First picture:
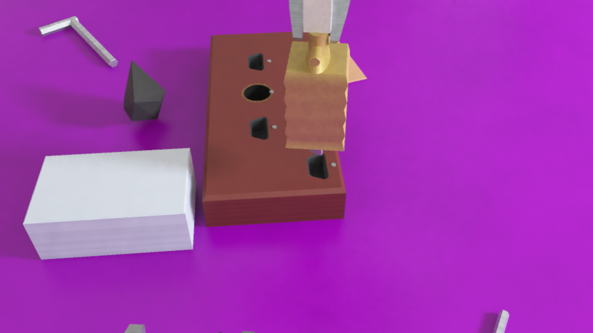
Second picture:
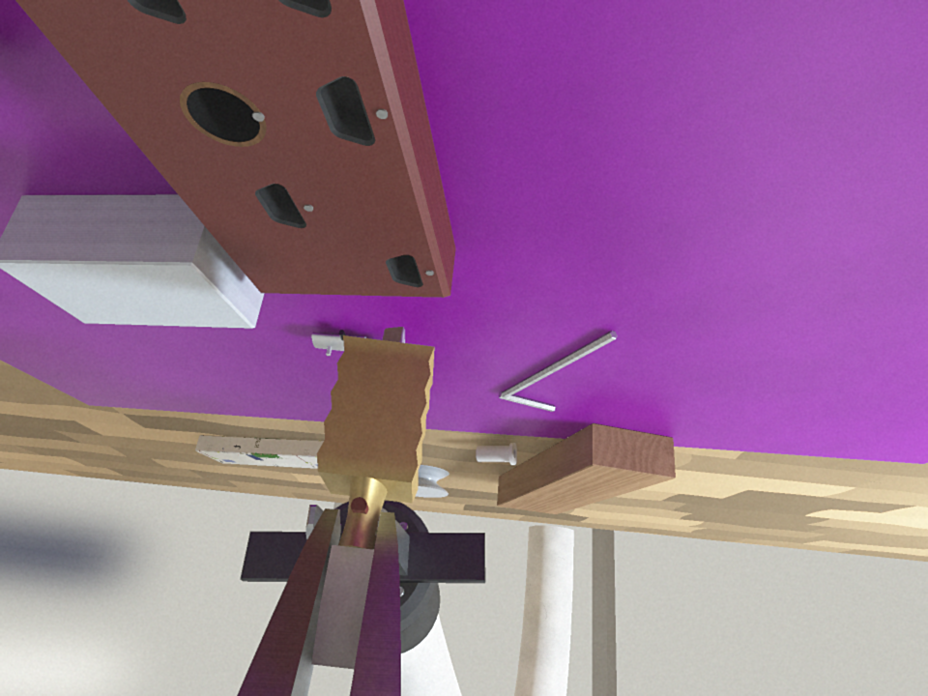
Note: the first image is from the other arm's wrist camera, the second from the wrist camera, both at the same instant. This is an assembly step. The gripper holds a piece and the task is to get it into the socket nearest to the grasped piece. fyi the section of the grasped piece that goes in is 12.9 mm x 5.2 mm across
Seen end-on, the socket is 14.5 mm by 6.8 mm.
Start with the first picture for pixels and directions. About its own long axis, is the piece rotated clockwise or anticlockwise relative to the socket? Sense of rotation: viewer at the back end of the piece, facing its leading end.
clockwise
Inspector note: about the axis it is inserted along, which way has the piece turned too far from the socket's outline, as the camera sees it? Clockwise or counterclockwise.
clockwise
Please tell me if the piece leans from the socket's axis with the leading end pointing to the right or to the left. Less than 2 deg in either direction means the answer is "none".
none
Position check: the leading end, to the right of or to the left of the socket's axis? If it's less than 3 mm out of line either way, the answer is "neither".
neither
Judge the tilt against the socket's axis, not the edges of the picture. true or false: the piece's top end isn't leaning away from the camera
false
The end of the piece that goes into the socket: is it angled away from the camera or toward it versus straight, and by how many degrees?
Toward the camera, 2.6°
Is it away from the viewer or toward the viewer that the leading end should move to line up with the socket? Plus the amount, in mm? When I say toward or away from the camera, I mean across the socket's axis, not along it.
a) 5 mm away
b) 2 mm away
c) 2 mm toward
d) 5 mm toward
a
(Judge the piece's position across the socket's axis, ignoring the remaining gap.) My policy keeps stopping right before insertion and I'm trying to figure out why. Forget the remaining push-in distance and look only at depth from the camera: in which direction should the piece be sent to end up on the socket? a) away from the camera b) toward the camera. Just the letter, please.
a
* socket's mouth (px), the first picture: (317, 166)
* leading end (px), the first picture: (316, 145)
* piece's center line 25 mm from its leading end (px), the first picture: (317, 91)
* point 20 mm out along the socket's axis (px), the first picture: (318, 129)
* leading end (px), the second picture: (395, 337)
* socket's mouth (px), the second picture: (404, 271)
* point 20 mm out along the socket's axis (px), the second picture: (393, 340)
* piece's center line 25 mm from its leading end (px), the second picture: (378, 429)
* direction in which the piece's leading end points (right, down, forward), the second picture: [0.10, -0.88, 0.46]
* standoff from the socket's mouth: 17 mm
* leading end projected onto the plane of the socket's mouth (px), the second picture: (403, 282)
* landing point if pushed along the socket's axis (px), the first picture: (315, 174)
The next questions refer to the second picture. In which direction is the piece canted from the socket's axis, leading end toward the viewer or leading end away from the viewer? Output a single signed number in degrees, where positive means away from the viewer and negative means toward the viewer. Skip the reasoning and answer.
2.5
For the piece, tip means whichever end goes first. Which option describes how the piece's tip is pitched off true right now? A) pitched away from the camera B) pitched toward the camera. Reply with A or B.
A
